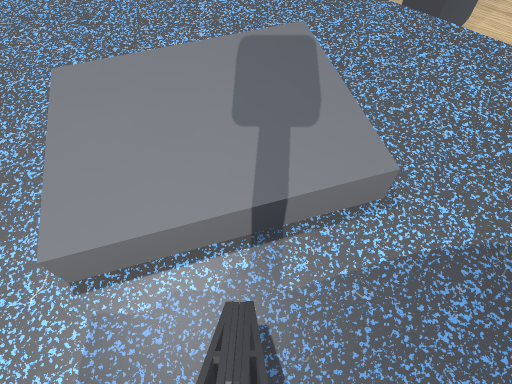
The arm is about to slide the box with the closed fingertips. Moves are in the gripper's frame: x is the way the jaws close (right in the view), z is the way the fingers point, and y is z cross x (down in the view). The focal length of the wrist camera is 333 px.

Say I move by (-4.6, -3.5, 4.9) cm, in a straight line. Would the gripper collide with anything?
Yes.

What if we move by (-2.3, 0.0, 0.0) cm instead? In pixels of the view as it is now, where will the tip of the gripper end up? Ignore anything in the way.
(185, 317)
